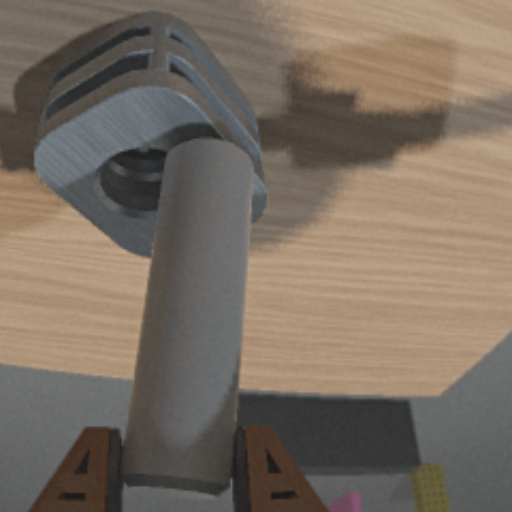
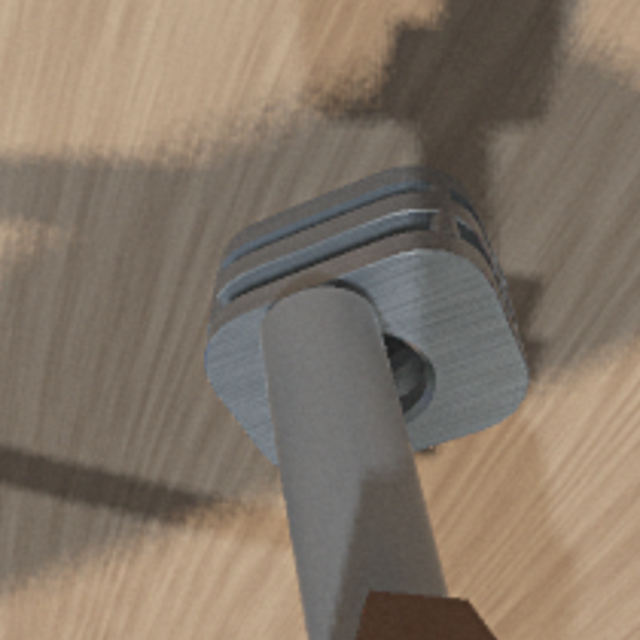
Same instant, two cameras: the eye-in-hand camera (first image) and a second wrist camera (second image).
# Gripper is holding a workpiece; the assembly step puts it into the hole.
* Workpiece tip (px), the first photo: (209, 159)
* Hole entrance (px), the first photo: (145, 185)
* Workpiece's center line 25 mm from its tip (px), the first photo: (200, 254)
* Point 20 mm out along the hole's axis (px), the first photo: (142, 248)
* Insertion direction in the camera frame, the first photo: [0.00, -0.73, 0.68]
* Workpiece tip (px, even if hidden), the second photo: (316, 322)
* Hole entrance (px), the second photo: (367, 385)
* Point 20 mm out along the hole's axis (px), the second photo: (370, 460)
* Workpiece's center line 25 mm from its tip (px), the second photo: (340, 433)
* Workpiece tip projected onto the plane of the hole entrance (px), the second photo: (316, 311)
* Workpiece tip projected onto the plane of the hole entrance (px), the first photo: (209, 150)
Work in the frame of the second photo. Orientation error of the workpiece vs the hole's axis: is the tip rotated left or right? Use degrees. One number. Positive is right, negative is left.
-9
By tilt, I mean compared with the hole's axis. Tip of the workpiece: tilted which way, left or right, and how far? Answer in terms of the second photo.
9° to the left
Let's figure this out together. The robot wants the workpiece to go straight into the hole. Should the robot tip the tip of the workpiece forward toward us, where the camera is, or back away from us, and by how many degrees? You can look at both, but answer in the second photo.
Back away from us, 9 degrees.
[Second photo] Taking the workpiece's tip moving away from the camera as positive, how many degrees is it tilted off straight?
-9°
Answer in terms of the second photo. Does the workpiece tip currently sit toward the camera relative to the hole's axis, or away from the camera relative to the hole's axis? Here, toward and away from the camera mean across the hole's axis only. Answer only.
Toward
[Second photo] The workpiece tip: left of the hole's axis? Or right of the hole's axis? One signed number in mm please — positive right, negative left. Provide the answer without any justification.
-9
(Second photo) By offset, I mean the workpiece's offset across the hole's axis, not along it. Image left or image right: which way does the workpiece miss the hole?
Image left
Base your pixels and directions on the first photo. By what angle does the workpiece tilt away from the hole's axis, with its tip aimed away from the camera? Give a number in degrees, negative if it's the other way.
-10
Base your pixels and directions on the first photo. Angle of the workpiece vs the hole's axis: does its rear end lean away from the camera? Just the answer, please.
Yes
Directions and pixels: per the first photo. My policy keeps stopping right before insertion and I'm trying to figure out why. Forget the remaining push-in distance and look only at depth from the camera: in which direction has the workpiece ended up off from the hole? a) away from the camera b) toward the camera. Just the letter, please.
b
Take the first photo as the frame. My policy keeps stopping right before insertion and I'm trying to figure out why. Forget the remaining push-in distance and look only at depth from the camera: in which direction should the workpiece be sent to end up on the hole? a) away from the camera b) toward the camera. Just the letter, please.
a
